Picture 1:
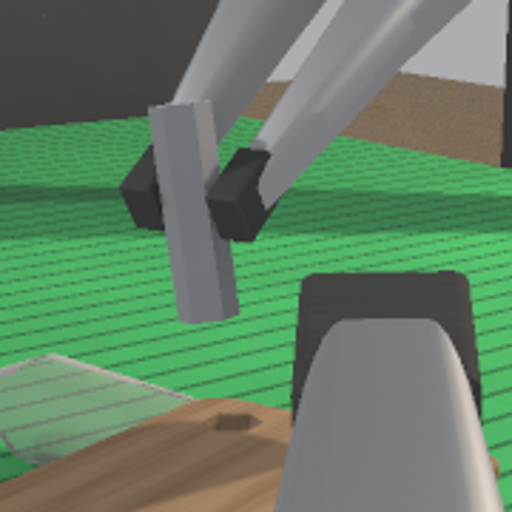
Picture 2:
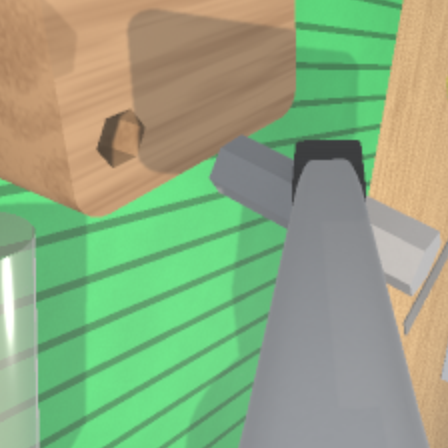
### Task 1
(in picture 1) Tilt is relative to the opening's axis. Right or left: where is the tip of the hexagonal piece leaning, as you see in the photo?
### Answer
right
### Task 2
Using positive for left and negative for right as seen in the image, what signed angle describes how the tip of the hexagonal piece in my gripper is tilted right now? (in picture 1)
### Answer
-8°
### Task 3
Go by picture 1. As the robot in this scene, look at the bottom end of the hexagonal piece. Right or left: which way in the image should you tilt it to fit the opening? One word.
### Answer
left
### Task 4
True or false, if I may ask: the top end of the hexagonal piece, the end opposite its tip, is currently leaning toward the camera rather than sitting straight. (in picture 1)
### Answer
False
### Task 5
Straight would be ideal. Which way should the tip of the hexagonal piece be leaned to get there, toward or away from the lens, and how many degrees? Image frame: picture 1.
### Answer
Away from the lens, 6°
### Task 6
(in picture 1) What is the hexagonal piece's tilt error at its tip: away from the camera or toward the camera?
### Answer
The tip is off by 6° toward the camera.
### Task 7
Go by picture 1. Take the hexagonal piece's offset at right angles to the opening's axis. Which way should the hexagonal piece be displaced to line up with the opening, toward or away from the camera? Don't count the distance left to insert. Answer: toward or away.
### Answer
away
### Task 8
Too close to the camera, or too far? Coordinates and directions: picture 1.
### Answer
Too close.
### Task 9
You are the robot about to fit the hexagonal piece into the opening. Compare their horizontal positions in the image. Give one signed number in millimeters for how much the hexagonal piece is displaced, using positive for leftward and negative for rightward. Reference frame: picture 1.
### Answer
+4.6 mm
